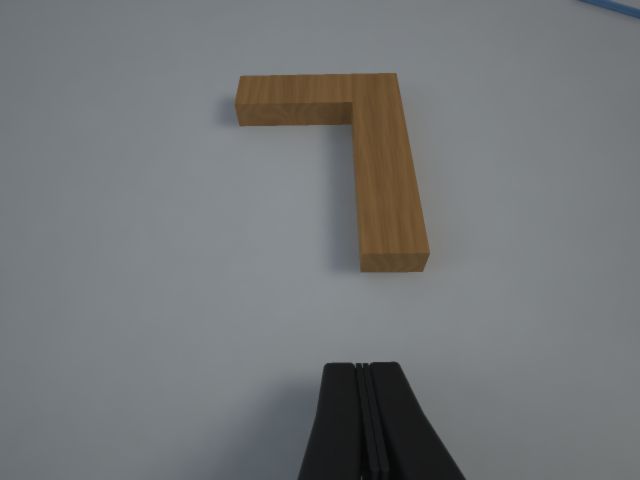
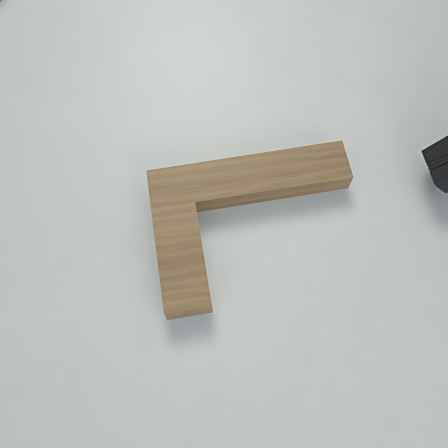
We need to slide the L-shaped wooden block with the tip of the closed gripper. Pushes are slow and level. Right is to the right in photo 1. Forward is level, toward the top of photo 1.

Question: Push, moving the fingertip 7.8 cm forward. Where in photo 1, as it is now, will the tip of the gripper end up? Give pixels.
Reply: (351, 196)

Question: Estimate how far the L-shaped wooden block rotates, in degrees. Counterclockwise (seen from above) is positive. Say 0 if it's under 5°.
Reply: 0

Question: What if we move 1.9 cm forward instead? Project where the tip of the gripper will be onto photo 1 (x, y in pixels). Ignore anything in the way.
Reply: (358, 330)

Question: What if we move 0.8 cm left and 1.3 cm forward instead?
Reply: (335, 350)

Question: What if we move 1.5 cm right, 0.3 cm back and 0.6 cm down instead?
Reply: (408, 405)

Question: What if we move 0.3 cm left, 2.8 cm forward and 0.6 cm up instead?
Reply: (348, 298)
